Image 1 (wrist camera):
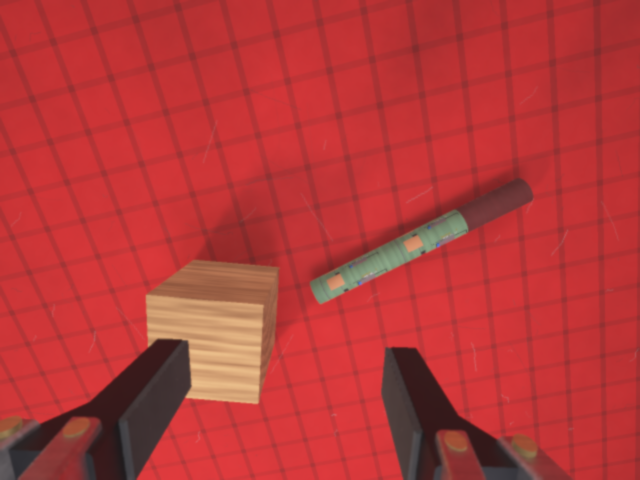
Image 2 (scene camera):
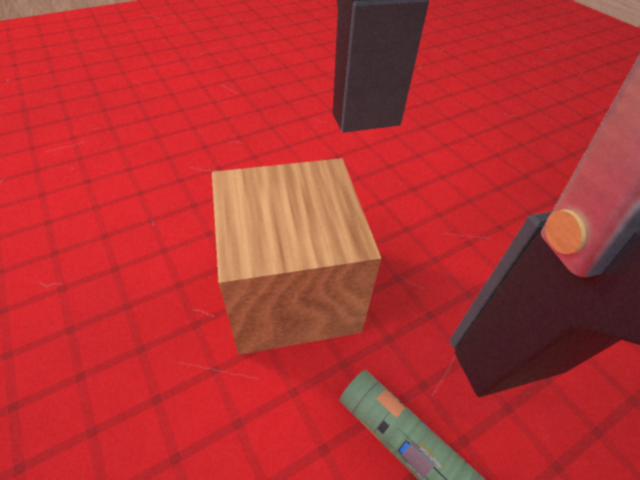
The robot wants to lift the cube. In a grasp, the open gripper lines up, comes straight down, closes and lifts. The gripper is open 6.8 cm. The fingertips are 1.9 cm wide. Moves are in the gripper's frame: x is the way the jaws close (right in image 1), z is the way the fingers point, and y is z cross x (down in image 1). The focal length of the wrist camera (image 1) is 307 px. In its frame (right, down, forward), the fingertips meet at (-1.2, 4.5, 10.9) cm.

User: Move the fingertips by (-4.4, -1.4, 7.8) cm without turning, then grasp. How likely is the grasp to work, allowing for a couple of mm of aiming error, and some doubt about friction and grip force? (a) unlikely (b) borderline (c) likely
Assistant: a

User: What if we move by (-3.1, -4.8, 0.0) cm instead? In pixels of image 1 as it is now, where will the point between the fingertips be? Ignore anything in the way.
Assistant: (191, 229)

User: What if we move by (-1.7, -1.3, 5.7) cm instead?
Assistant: (267, 274)

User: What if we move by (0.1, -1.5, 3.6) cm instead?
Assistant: (297, 288)

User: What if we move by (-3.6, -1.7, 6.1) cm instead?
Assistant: (233, 262)

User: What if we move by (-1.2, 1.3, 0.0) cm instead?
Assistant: (254, 397)

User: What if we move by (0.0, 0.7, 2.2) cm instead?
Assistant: (292, 349)

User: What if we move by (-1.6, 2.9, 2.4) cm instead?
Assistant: (255, 387)
